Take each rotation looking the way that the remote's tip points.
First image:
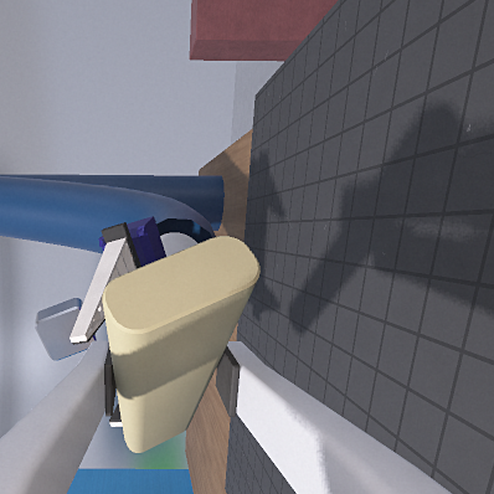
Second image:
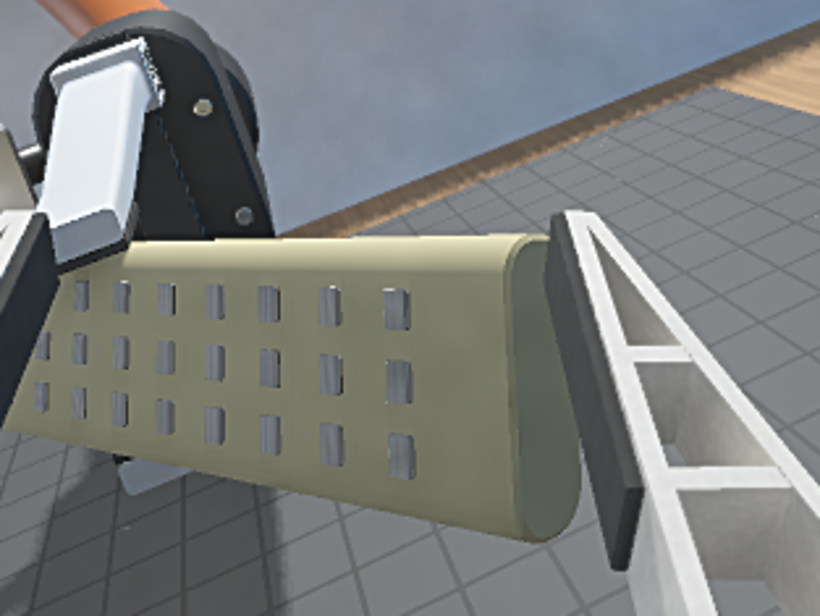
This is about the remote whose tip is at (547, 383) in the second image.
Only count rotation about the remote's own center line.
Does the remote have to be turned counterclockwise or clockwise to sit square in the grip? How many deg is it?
Clockwise, 26 degrees

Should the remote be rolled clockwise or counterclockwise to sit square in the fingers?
Clockwise
